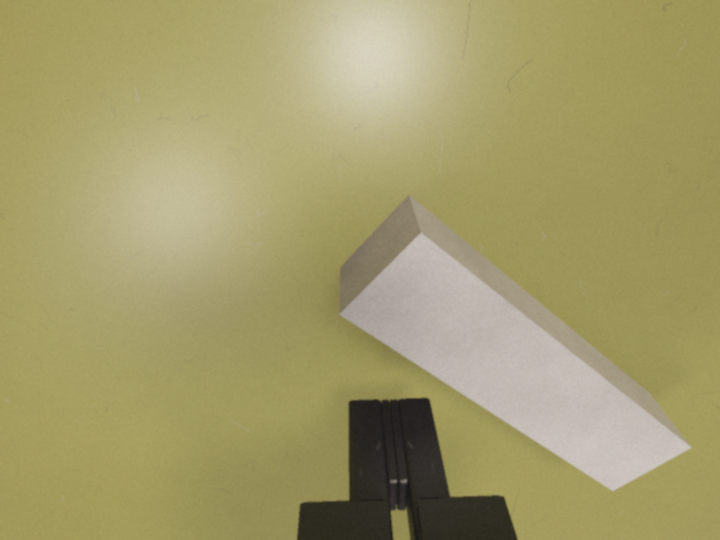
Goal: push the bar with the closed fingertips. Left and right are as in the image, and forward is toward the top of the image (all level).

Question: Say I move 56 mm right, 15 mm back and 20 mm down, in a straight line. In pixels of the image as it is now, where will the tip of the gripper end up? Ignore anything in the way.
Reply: [535, 393]

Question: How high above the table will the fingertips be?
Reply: -2 mm

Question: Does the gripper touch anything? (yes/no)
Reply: yes

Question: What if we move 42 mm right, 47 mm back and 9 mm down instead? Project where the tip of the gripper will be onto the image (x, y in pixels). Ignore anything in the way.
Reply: [491, 475]
